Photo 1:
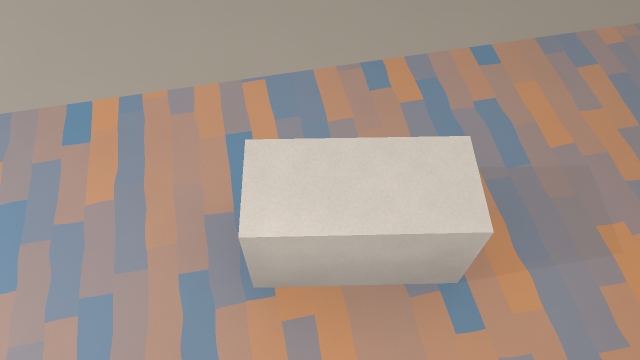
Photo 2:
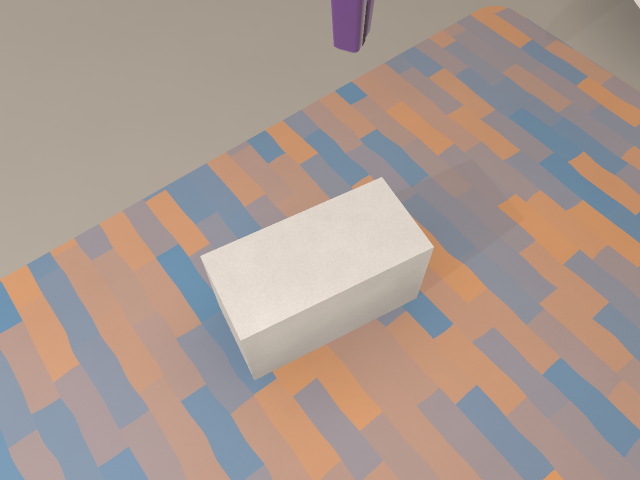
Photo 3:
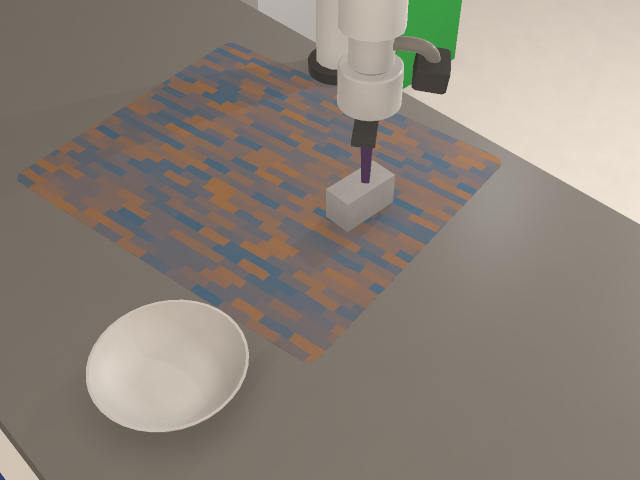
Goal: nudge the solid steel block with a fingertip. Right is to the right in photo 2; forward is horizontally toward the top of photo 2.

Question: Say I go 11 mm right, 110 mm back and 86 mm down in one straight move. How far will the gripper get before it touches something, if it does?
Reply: About 85 mm
